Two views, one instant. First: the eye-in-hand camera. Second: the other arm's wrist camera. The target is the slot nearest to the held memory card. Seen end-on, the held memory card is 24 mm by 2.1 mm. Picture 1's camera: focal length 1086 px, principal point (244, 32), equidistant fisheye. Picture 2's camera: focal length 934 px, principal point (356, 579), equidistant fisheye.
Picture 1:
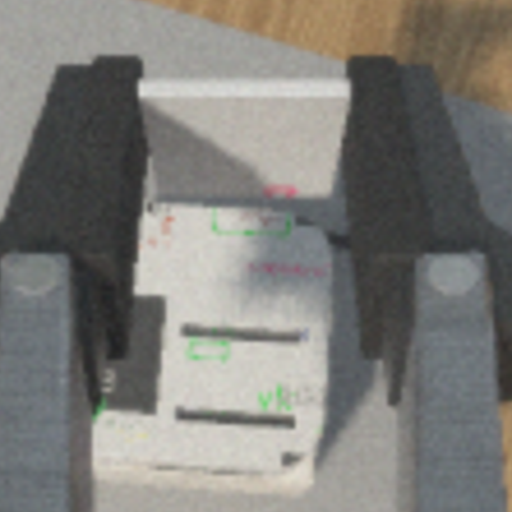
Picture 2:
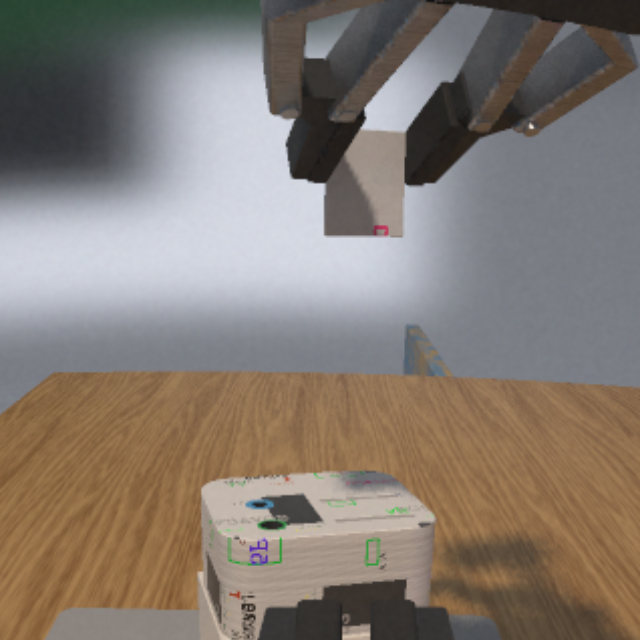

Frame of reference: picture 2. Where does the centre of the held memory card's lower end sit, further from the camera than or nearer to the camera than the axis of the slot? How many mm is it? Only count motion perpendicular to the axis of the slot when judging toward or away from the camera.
further, 4 mm
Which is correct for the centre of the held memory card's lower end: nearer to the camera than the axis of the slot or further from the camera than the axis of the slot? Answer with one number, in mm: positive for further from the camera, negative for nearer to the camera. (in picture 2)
4
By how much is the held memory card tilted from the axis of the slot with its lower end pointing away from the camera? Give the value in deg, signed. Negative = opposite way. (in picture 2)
-2
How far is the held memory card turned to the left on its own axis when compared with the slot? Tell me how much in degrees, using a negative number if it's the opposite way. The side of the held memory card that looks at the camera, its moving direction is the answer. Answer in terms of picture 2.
-4
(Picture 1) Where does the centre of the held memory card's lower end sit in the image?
(244, 188)
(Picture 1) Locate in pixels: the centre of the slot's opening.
(241, 333)
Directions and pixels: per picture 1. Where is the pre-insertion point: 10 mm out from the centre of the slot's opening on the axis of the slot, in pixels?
(241, 323)
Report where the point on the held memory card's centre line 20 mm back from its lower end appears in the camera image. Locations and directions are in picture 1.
(244, 131)
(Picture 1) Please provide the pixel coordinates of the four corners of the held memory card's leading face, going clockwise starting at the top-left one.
(159, 181), (329, 181), (330, 195), (158, 195)
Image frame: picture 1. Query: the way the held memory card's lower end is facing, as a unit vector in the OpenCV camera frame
[0.00, 0.49, 0.87]
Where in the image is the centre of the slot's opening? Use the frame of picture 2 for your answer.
(358, 497)
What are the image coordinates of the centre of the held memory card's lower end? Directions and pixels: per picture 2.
(363, 236)
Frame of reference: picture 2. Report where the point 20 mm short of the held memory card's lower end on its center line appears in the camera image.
(365, 169)
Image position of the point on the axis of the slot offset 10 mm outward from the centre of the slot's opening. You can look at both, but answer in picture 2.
(360, 467)
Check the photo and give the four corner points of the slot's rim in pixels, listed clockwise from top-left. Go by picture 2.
(319, 498), (394, 493), (397, 496), (321, 501)
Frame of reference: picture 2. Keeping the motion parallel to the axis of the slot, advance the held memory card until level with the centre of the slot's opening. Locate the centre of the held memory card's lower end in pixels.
(354, 492)
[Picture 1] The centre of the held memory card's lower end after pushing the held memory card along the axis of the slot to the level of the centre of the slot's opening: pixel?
(242, 311)
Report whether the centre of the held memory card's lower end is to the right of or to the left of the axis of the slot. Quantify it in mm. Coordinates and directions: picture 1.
0 mm
